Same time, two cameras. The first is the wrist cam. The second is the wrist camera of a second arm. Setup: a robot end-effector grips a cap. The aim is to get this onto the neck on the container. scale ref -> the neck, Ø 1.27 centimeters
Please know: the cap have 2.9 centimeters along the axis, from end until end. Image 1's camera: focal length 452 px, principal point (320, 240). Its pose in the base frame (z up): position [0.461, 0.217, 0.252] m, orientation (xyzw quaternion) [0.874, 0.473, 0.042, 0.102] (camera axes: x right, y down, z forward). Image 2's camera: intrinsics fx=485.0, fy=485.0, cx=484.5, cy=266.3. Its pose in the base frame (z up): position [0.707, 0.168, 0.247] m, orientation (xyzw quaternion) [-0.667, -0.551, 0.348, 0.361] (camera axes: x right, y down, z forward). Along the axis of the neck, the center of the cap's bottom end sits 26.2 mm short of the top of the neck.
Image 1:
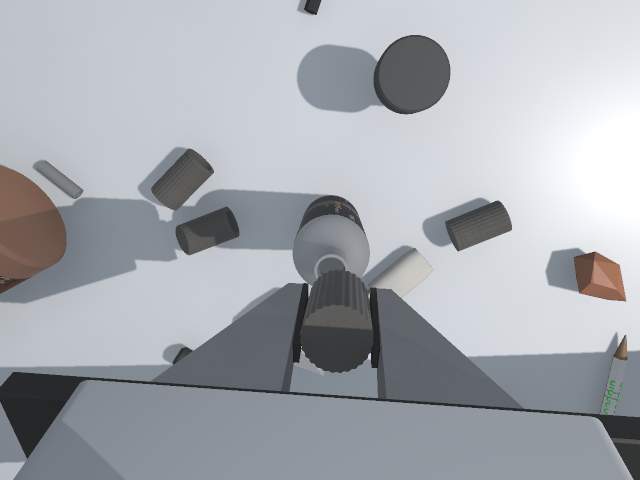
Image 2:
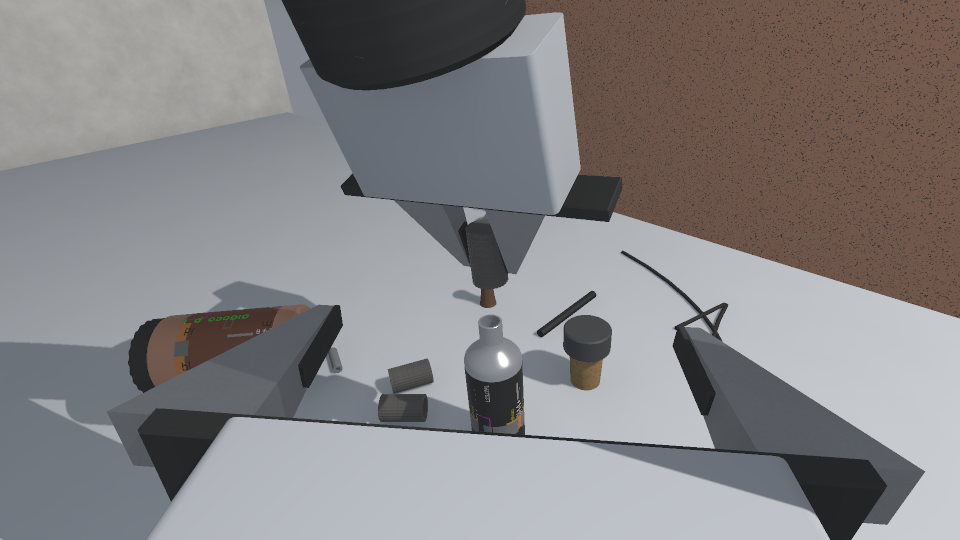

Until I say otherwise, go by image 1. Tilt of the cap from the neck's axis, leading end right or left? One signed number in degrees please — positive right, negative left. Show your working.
Leading end at (338, 297)
20 mm back along its center line: (337, 323)
If it were straight, that would be at (340, 323)
The difference has a component of 2.8 px left
At about 3.82 px/mm, that's 2.8 / 3.82 = 0.7 mm
Its rear end leans asin(0.7 / 20) = 2° that way, so its leading end points right
Final answer: +2

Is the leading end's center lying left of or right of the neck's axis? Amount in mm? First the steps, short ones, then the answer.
Leading end at (338, 297), neck at (331, 271)
Gap along the axis ≈ 26.2 mm
Pushed straight on, it lands at (337, 272)
Its miss has a component of 6.3 px right
Scale that way ≈ 2.77 px/mm
Offset = 6.3 / 2.77 = 2.3 mm
Final answer: 2.3 mm right

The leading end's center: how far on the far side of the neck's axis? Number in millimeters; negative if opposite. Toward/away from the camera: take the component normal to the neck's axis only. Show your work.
Image 1: leading end at (338, 297), neck at (331, 271)
Image 2: leading end at (490, 280), neck at (490, 321)
Let g be the gap along the axis, d the offset away from image 1's camera, and s the offset to the right in image 1
s ≈ 2.3 mm
In image 1 it looks 8.0 mm out along the axis: 0.28 g + 0.96 d - 0.02 s = 8.0
In image 2 it looks 20.3 mm out along the axis: 0.81 g - 0.54 d - 0.25 s = 20.3
Solving: g = 26.3 mm, d = 0.7 mm
Final answer: +0.7
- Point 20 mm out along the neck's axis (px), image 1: (331, 289)
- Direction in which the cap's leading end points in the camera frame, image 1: [0.06, -0.22, 0.97]
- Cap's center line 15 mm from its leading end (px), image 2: (487, 253)
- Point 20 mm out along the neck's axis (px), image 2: (487, 289)
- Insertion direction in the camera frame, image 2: [0.07, 0.87, 0.50]
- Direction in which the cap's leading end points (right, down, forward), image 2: [0.10, 0.87, 0.48]
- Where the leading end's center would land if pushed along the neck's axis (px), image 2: (493, 322)

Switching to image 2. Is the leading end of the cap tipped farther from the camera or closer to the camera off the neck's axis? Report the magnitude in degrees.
1° closer
